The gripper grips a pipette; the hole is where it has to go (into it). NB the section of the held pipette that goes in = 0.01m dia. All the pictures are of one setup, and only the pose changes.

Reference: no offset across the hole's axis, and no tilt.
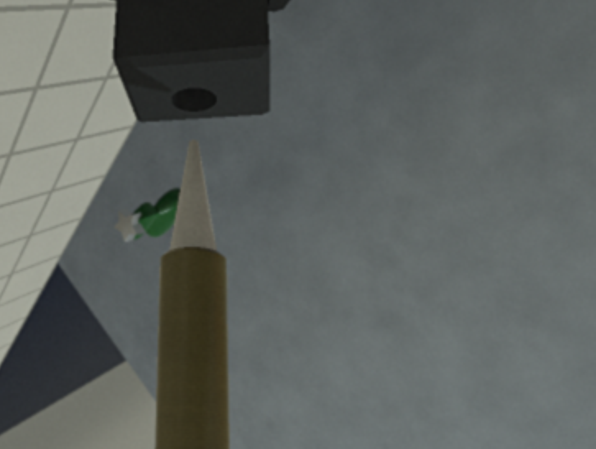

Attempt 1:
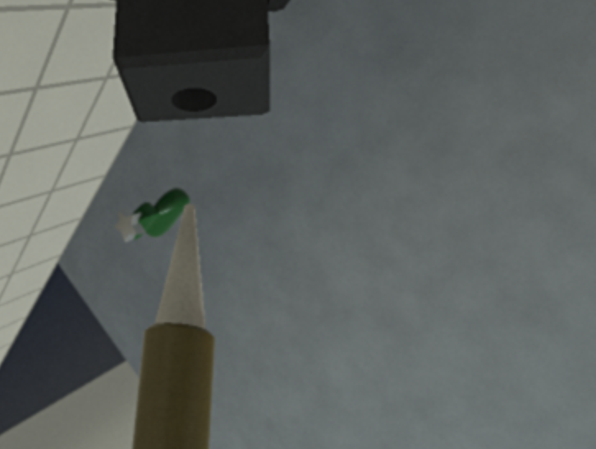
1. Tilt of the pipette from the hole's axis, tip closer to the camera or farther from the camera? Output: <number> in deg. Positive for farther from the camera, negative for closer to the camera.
2.7
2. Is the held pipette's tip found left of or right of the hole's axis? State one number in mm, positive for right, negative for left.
-1
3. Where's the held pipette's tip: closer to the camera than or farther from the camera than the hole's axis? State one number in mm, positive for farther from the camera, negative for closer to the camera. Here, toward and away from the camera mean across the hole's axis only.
-2
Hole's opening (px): (194, 100)

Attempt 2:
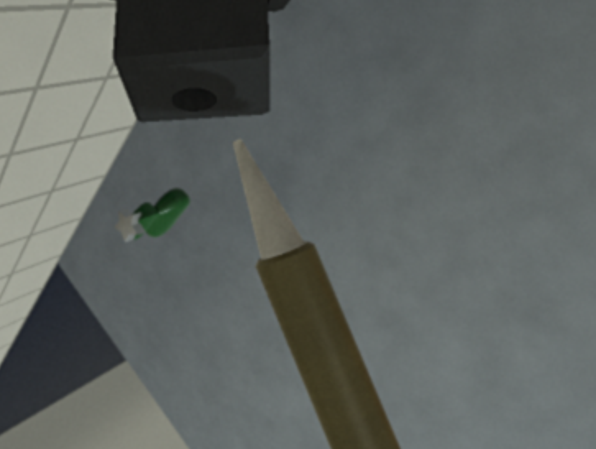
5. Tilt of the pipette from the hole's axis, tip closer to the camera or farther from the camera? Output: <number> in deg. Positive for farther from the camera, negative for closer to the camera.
-21.4
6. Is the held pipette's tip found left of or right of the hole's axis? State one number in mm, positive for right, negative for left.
9
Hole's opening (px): (194, 100)

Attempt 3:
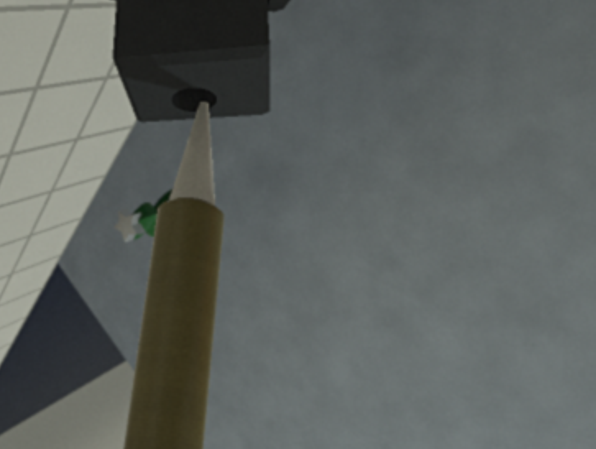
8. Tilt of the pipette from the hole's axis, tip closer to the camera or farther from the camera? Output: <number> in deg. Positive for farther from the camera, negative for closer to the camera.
3.8
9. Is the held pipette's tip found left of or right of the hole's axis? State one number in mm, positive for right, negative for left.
2
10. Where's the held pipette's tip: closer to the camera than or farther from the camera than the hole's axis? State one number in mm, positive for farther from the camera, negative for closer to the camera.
-2
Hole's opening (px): (194, 100)

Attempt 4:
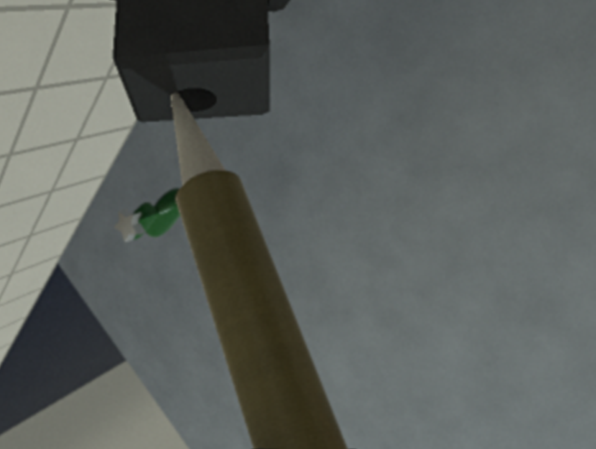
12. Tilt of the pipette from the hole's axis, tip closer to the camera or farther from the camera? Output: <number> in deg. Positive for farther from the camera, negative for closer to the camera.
12.1
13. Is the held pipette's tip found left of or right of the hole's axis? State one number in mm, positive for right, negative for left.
-4
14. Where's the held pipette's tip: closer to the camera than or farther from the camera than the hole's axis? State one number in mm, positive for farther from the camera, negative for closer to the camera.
-2
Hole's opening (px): (194, 100)

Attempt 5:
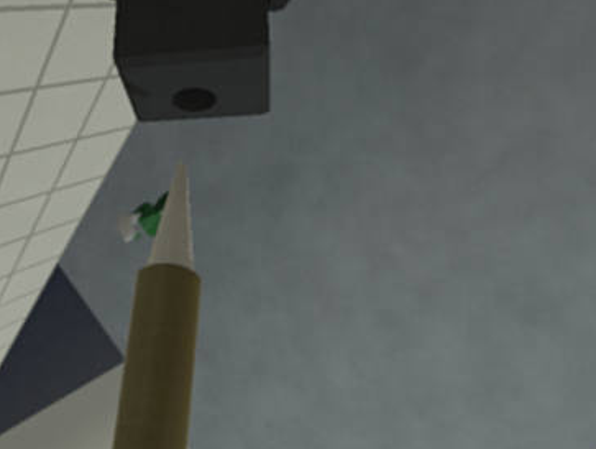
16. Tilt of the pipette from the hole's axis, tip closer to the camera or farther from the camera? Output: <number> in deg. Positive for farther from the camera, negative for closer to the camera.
4.3
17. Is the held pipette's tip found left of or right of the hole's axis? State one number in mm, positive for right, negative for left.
-3
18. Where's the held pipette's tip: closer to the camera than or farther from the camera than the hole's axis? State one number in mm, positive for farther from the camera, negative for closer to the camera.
3
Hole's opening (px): (194, 100)

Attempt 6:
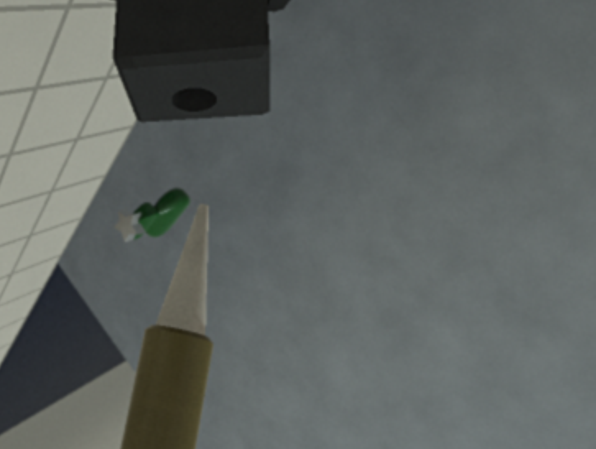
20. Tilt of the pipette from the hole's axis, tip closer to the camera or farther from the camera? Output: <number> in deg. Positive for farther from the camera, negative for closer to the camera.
-4.5
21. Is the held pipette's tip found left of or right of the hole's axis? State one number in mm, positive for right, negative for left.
2
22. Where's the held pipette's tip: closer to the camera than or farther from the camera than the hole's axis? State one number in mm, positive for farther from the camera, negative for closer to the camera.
-3
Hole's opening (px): (194, 100)
